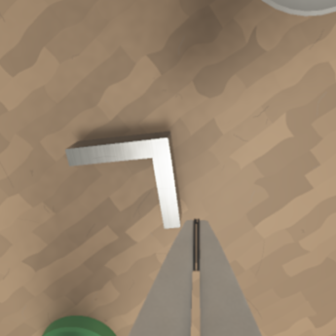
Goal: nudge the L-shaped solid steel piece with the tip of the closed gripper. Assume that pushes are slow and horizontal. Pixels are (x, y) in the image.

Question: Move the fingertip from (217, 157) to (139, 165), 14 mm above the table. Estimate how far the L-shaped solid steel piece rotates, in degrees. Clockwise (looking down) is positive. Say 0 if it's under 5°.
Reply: 0
